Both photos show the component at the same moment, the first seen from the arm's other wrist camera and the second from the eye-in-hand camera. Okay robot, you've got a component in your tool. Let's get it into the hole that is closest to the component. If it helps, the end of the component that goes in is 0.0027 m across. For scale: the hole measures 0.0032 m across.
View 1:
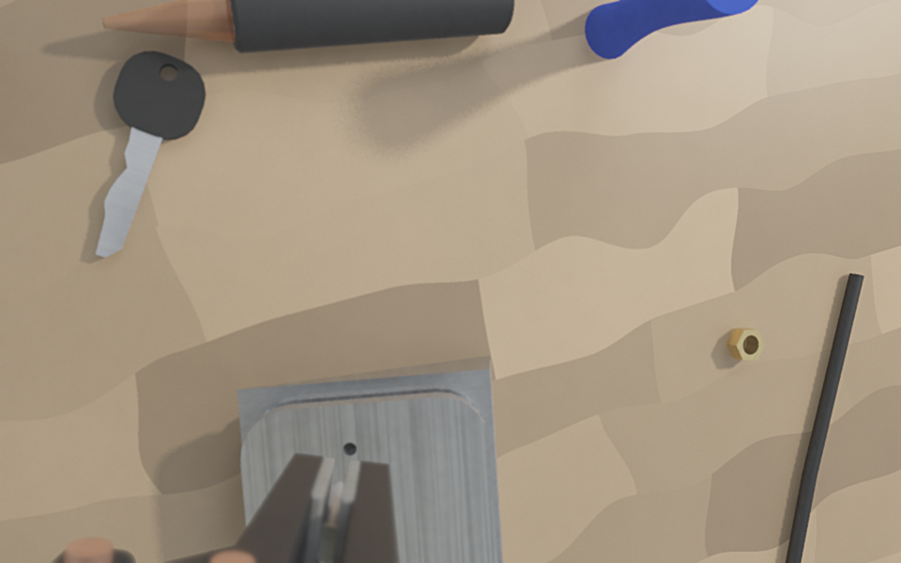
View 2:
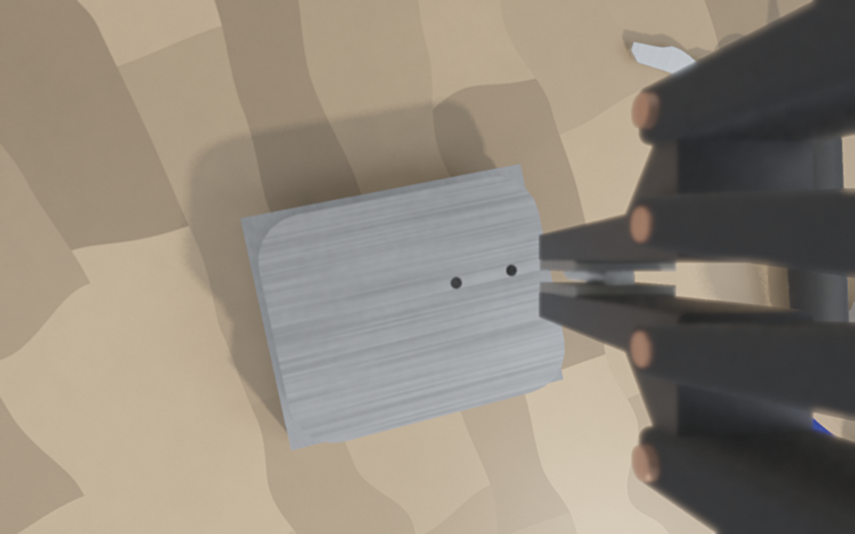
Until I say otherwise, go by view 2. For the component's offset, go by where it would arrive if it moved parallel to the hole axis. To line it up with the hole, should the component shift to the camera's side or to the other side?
the camera's side
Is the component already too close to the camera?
No
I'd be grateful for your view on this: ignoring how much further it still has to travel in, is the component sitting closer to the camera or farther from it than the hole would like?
farther
